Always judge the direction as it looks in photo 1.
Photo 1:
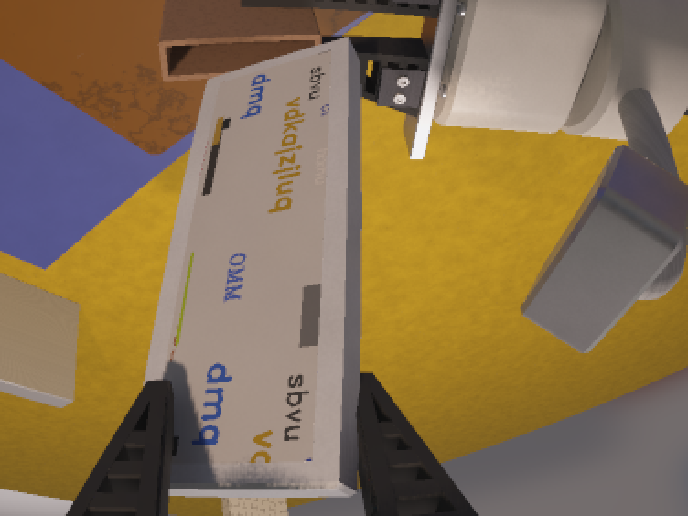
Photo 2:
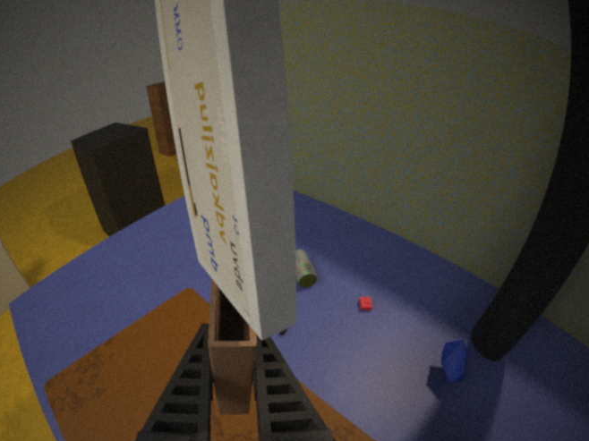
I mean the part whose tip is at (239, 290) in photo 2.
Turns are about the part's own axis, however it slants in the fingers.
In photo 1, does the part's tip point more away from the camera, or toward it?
away

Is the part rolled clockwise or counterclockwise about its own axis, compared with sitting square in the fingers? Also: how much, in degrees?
26° counterclockwise

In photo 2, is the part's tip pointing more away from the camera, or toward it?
away
